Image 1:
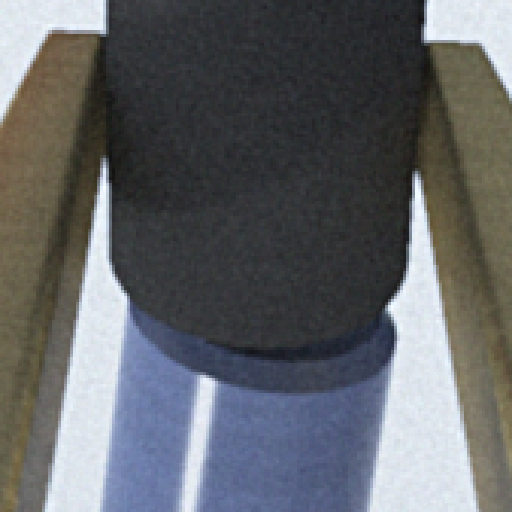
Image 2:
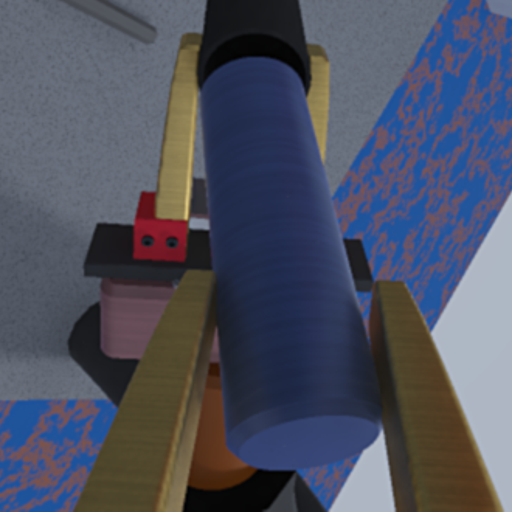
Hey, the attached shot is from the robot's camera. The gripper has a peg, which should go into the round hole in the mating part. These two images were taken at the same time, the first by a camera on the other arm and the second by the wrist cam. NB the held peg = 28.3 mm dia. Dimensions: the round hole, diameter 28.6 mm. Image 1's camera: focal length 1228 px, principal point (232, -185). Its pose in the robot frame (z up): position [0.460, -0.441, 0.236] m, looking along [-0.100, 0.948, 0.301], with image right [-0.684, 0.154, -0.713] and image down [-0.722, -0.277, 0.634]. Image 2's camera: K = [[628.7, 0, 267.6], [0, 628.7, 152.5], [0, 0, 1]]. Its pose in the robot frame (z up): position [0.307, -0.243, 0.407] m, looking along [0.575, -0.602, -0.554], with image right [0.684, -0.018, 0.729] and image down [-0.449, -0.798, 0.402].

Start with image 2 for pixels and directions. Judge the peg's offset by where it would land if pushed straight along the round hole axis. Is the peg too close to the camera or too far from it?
Too far

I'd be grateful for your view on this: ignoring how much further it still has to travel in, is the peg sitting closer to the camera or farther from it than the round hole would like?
farther

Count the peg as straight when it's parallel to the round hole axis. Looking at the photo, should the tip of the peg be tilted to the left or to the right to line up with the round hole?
To the right.

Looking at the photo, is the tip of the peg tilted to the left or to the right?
To the left.

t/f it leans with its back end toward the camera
false

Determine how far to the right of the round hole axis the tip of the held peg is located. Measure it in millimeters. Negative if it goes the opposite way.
-1.1

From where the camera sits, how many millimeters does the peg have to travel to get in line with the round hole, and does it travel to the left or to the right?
1.1 mm, to the right
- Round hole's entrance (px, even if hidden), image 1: (258, 243)
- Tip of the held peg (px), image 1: (265, 292)
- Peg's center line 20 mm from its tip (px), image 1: (239, 467)
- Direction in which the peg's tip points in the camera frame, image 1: [0.14, -0.98, -0.14]
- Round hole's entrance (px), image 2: (254, 80)
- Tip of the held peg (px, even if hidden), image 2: (251, 94)
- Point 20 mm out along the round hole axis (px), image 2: (255, 121)
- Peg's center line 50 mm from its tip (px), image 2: (276, 244)
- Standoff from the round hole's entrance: 4.5 mm
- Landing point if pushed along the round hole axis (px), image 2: (251, 86)
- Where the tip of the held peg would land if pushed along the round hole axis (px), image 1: (266, 254)

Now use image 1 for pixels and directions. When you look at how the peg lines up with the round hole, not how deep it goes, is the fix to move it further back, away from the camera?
Yes

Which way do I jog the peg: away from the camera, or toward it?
away
